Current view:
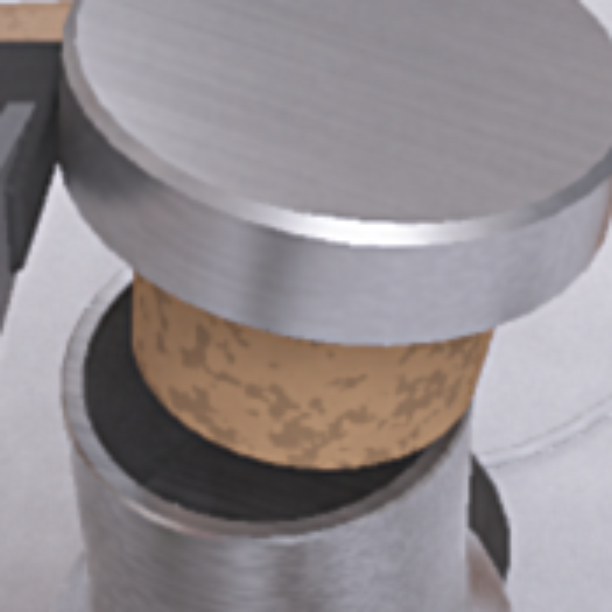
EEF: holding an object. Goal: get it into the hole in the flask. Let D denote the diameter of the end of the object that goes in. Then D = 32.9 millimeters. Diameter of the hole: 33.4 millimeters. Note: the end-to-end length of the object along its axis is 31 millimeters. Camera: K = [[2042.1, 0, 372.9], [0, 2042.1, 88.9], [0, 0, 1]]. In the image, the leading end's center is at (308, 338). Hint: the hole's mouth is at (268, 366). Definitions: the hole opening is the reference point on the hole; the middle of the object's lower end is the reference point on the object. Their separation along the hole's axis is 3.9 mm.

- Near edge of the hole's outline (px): (272, 522)
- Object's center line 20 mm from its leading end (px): (336, 160)
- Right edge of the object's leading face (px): (480, 349)
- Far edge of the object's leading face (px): (300, 226)
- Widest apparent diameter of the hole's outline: 372 px
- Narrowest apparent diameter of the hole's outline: 290 px
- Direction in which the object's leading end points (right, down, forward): [-0.14, 0.81, 0.57]
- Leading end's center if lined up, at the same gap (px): (267, 338)
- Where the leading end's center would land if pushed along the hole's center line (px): (308, 367)

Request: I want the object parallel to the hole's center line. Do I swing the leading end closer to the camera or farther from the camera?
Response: Farther

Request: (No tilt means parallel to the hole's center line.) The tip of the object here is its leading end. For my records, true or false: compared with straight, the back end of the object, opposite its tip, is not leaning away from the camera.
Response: False
